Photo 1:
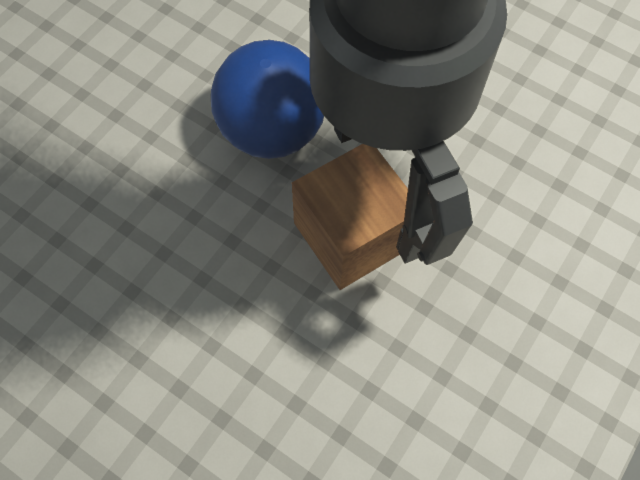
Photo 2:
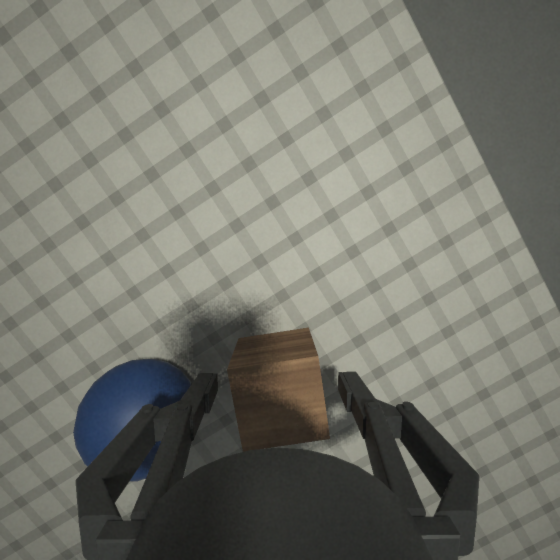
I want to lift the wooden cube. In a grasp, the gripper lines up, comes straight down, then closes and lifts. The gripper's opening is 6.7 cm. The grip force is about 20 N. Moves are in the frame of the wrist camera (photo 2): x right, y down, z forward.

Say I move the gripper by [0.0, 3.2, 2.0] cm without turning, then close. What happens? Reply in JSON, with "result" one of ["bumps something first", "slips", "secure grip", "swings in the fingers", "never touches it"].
{"result": "secure grip"}

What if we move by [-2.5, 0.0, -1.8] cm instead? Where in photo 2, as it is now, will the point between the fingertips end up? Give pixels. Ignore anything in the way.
[227, 392]

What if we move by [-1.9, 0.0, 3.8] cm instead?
[250, 362]

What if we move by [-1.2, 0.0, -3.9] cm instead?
[248, 411]

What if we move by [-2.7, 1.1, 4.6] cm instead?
[240, 374]

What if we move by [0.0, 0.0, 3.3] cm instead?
[278, 364]

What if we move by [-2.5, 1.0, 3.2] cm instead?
[241, 379]

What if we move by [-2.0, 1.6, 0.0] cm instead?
[243, 410]
